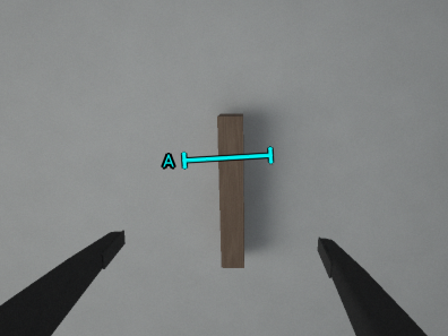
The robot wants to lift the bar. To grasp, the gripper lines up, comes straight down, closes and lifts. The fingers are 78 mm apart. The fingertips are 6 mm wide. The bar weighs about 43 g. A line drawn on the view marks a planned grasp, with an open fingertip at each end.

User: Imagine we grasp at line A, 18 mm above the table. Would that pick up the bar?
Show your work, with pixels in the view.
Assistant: Open fingertips: [184, 160] and [270, 155]
Way in: clear.
The fingers overlap it by 4 mm from their tips.
Width at the pads: 21 mm
Once gripped, the pads press on it head-on.
Weight: about 43 g
Center of mass: [232, 191], 35 mm horizontally from the middle of where it's gripped
The pads can hold that.
Answer: Yes
